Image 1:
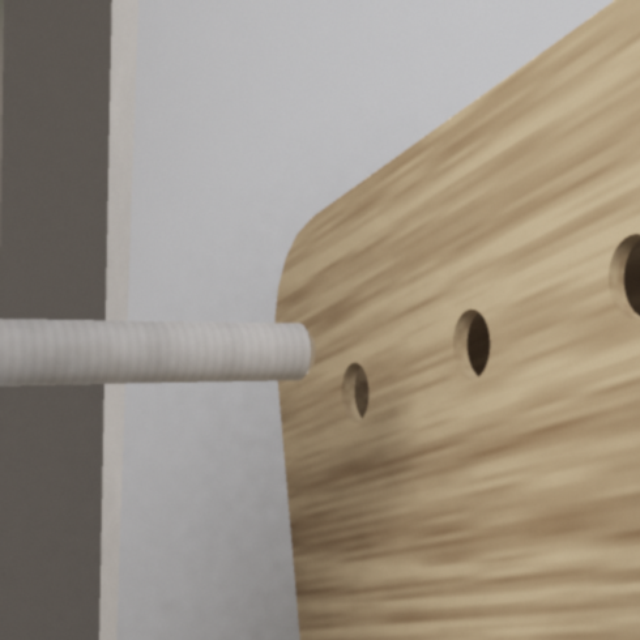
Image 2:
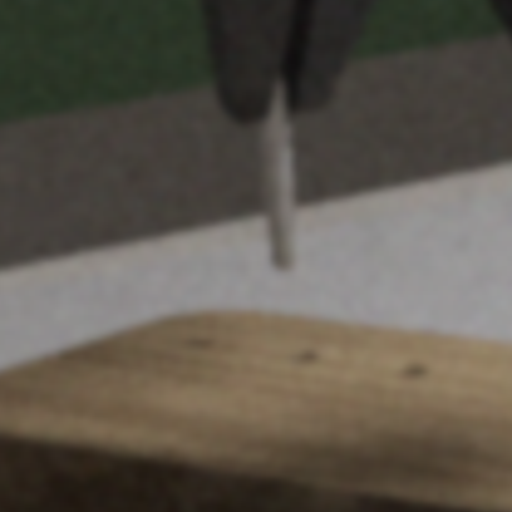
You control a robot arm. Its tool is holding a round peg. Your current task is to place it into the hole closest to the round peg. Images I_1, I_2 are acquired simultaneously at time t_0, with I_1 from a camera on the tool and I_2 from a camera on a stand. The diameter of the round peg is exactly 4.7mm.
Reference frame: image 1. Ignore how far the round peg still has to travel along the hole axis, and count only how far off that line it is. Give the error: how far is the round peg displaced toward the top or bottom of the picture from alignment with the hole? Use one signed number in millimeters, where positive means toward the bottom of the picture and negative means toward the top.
+0.7 mm
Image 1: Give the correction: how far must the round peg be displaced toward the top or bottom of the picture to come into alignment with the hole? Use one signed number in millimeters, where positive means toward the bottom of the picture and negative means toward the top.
-0.7 mm
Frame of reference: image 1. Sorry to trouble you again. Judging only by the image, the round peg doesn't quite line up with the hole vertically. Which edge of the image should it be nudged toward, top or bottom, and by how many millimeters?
Top, 0.7 mm
